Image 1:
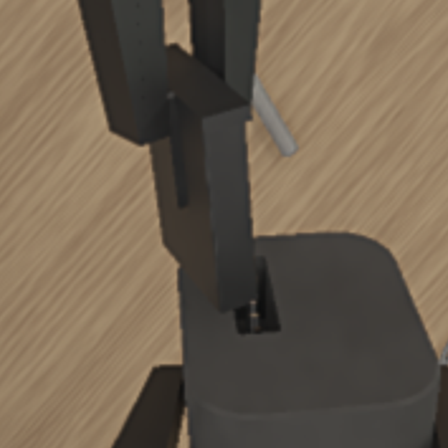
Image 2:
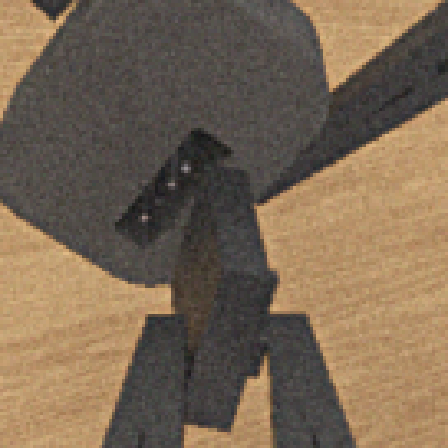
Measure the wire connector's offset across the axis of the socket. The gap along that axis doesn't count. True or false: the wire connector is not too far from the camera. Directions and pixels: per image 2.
False

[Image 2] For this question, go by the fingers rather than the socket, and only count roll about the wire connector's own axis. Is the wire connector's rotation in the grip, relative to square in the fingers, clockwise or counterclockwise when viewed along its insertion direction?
Clockwise

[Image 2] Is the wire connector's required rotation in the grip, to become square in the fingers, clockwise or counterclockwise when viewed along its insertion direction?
Counterclockwise

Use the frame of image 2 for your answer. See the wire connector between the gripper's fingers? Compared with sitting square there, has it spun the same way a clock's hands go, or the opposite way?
It has spun the same way as a clock's hands, by 15°.

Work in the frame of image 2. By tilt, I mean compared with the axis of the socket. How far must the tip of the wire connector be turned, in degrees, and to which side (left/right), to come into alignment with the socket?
4 degrees, right

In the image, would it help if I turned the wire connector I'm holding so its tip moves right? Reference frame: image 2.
Yes

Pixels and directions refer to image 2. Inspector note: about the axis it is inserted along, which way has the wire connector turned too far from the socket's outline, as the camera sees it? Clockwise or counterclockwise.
counterclockwise

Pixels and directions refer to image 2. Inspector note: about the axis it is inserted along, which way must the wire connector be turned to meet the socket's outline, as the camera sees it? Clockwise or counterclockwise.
clockwise

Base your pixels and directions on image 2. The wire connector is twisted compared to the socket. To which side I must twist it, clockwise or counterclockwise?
Clockwise

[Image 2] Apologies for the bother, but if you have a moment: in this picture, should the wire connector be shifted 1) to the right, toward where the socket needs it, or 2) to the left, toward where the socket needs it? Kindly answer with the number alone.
2

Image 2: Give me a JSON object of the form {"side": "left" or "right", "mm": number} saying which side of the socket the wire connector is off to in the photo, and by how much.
{"side": "right", "mm": 4.7}

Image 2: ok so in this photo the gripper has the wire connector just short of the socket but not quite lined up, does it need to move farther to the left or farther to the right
farther to the left
